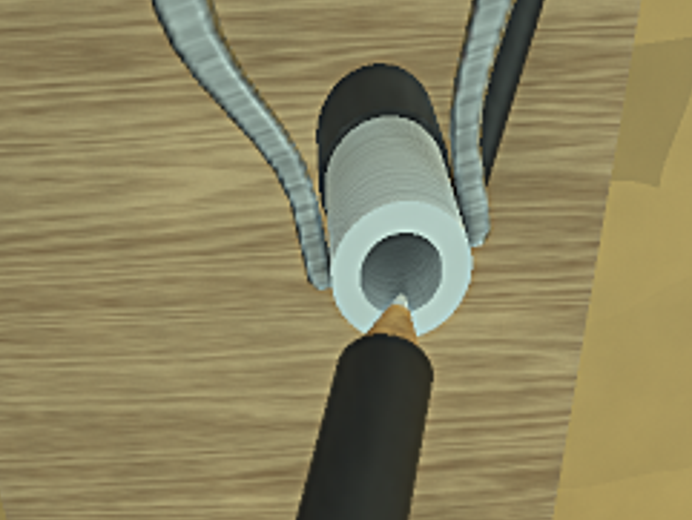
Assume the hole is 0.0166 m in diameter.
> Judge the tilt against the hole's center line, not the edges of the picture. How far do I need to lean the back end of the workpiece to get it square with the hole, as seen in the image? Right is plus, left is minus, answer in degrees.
13.8°
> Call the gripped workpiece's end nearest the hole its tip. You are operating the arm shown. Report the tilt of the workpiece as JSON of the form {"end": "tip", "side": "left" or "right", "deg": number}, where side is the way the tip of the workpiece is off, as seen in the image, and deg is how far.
{"end": "tip", "side": "right", "deg": 13.8}
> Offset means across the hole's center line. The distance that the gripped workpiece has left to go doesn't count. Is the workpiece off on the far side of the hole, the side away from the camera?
No
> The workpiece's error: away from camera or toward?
Toward the camera.
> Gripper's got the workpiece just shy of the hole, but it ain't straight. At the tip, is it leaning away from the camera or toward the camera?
Toward
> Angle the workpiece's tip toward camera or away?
away
